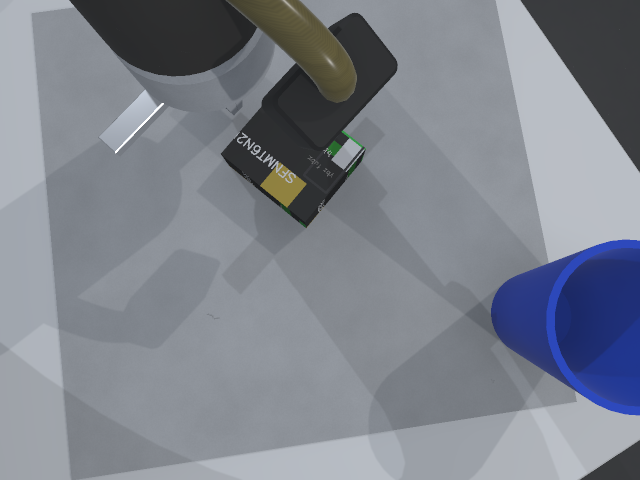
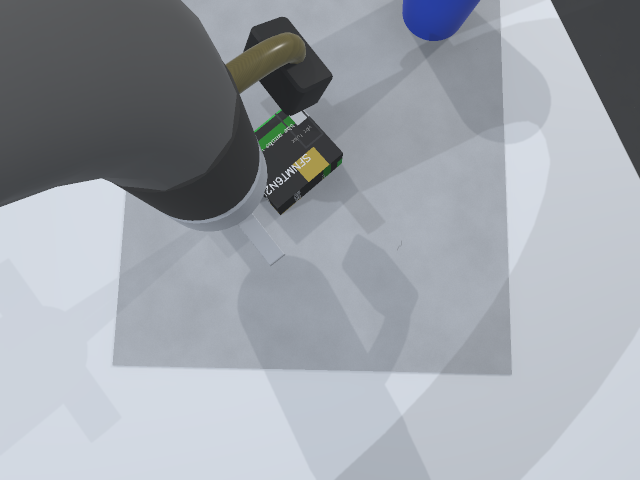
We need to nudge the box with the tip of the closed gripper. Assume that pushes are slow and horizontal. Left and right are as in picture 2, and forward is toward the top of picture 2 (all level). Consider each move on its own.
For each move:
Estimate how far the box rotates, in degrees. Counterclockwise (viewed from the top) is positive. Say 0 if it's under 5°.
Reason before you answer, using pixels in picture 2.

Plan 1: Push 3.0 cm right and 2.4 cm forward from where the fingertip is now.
Center of mass: (286, 158)
Path: (233, 202) to (274, 170)
Looking along the push, its line passes 0.1 cm right of the center of mass.
That leaves almost no lever to turn it.
Answer: 0

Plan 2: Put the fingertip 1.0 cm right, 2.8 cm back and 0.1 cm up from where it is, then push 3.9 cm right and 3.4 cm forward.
Center of mass: (286, 158)
Path: (245, 238) to (297, 194)
Looking along the push, its line passes 2.5 cm right of the center of mass.
Pushing on the right turns it counterclockwise.
Answer: 22

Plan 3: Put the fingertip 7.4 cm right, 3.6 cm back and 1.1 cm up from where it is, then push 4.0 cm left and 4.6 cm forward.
Center of mass: (286, 158)
Path: (332, 248) to (276, 185)
Looking along the push, its line passes 2.0 cm left of the center of mass.
Pushing on the left turns it clockwise.
Answer: -16

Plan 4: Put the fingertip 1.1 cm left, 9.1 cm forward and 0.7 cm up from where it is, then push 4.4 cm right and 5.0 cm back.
Center of mass: (286, 158)
Path: (220, 83) to (276, 146)
The line of the push goes through the center of mass.
That leaves almost no lever to turn it.
Answer: 0

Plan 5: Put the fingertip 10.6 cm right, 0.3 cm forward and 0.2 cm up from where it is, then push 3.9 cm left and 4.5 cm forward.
Center of mass: (286, 158)
Path: (375, 197) to (322, 139)
Looking along the push, its line passes 3.0 cm right of the center of mass.
Pushing on the right turns it counterclockwise.
Answer: 27

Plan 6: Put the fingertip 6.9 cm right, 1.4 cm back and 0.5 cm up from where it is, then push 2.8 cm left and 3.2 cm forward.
Center of mass: (286, 158)
Path: (326, 219) to (288, 176)
Looking along the push, its line passes 0.9 cm left of the center of mass.
Pushing on the left turns it clockwise.
Answer: -7
